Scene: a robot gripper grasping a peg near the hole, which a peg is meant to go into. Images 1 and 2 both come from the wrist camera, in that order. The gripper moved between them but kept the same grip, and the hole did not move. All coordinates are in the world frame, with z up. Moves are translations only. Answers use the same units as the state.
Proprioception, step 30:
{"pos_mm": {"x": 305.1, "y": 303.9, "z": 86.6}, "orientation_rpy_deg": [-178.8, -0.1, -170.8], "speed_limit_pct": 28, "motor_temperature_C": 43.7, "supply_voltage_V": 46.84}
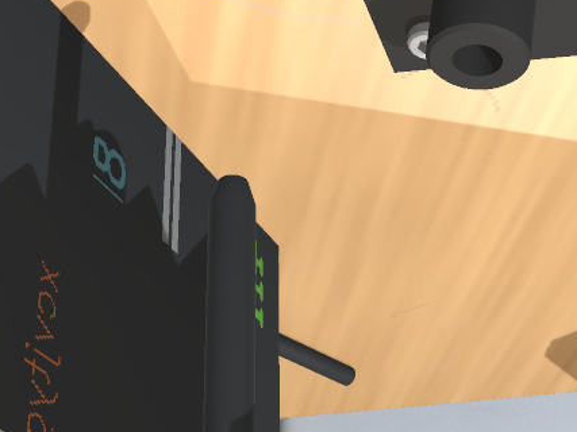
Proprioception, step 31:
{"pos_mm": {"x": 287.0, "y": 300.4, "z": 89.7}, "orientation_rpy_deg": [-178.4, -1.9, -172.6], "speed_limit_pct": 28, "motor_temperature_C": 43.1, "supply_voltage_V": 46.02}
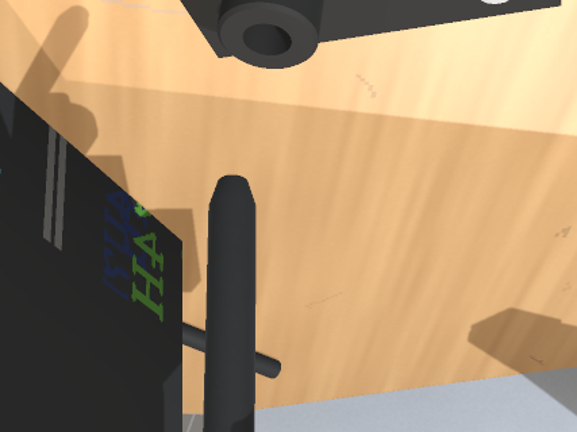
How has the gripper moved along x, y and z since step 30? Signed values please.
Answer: {"x": -18.1, "y": -3.5, "z": 3.1}

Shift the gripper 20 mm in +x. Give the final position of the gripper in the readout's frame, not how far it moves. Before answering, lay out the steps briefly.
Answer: Now at {"x": 287.0, "y": 300.4, "z": 89.7}
Move by {"x": 20.0, "y": 0.0, "z": 0.0}
x: 287.0 + 20.0 = 307.0
y: 300.4 + 0.0 = 300.4
z: 89.7 + 0.0 = 89.7
Final answer: {"x": 307.0, "y": 300.4, "z": 89.7}

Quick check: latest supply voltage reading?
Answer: 46.02 V
